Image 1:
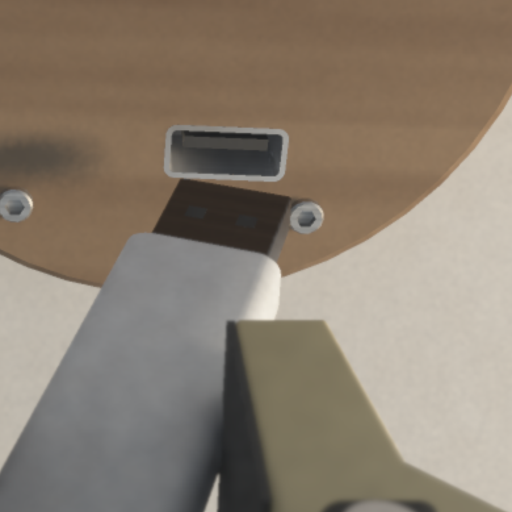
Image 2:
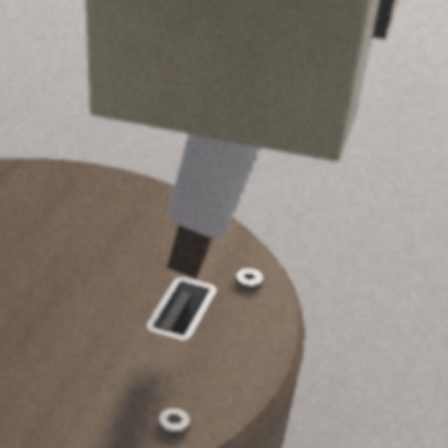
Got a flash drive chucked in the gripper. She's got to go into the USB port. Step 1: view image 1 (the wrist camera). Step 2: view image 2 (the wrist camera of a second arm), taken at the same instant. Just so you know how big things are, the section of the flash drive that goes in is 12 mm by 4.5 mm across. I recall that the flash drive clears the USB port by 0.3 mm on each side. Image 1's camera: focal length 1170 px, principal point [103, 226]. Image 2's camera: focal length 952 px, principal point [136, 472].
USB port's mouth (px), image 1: [225, 153]
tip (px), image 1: [234, 203]
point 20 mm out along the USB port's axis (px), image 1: [244, 229]
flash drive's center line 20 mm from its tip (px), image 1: [179, 324]
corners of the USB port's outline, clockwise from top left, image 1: [172, 129], [283, 134], [278, 176], [168, 172]
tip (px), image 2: [195, 240]
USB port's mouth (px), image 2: [182, 307]
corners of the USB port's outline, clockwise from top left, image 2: [179, 279], [212, 288], [184, 337], [150, 327]
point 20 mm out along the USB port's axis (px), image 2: [194, 183]
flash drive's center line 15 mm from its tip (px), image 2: [217, 170]
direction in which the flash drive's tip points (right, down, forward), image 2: [-0.12, 0.34, 0.93]
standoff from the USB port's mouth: 11.7 mm
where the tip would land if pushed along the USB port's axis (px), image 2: [188, 309]
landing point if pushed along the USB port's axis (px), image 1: [224, 160]
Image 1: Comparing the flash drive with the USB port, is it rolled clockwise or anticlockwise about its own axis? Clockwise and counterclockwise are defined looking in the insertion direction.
anticlockwise
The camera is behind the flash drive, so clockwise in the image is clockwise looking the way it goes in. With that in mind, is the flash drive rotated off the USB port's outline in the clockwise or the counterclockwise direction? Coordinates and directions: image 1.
It's rotated off in the counterclockwise direction.
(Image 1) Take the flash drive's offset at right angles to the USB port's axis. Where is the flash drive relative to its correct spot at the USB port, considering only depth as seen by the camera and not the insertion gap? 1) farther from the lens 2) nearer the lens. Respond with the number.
1
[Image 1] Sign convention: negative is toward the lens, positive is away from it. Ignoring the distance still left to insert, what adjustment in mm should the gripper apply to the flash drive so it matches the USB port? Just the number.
-0.9
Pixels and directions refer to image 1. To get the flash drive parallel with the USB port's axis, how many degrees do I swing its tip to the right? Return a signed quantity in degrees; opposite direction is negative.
-22
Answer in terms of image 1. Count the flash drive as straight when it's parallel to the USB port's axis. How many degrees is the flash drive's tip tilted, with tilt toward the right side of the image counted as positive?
22°
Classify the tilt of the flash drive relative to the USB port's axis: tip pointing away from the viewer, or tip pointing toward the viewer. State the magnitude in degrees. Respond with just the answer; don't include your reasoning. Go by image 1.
6° toward
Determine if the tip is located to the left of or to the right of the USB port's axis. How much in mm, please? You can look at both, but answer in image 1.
0.4 mm left
